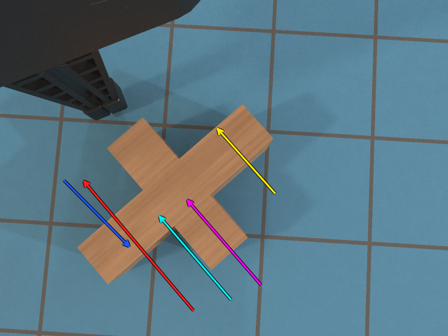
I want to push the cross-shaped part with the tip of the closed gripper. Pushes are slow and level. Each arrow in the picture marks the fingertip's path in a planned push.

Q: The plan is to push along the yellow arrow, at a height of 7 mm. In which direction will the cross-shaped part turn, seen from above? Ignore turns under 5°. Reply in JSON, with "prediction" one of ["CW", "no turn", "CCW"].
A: {"prediction": "CCW"}
